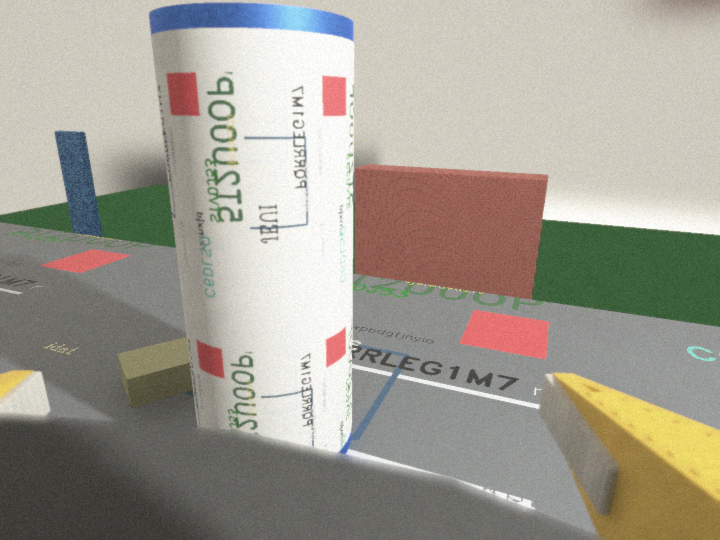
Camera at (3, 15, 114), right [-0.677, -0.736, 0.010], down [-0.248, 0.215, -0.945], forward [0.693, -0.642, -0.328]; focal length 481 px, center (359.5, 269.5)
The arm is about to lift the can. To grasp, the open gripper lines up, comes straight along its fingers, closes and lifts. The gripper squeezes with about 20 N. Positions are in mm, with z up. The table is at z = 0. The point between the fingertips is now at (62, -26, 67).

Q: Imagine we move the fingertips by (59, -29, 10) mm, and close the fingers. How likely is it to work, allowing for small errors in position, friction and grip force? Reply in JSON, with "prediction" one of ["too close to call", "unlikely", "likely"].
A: {"prediction": "too close to call"}

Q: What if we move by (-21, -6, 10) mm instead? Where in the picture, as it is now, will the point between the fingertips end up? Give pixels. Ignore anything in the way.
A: (412, 378)

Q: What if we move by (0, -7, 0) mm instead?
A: (328, 376)

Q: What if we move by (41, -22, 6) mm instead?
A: (273, 270)

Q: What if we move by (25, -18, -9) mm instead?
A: (297, 349)
